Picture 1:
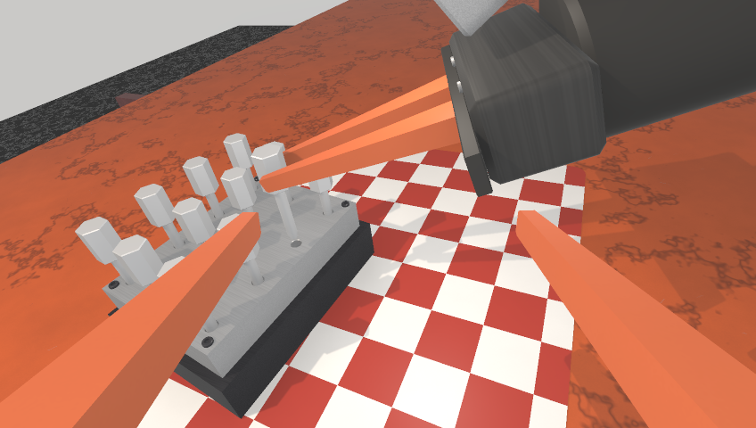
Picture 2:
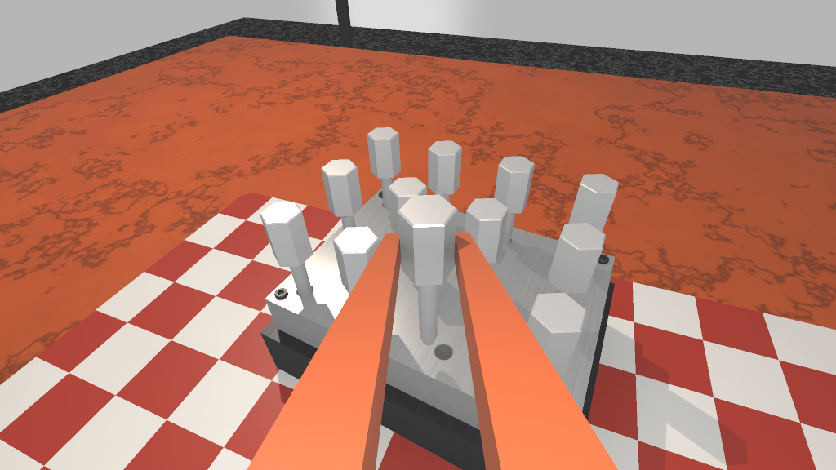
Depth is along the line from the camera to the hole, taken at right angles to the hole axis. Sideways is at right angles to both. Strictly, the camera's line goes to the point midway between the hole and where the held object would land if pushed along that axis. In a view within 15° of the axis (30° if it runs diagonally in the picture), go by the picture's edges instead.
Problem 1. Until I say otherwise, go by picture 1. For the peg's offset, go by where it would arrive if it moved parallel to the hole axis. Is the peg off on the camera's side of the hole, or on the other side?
the camera's side
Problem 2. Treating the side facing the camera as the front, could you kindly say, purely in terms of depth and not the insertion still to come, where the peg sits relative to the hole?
In front of it
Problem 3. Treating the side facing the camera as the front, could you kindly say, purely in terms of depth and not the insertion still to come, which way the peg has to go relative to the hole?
Toward the back
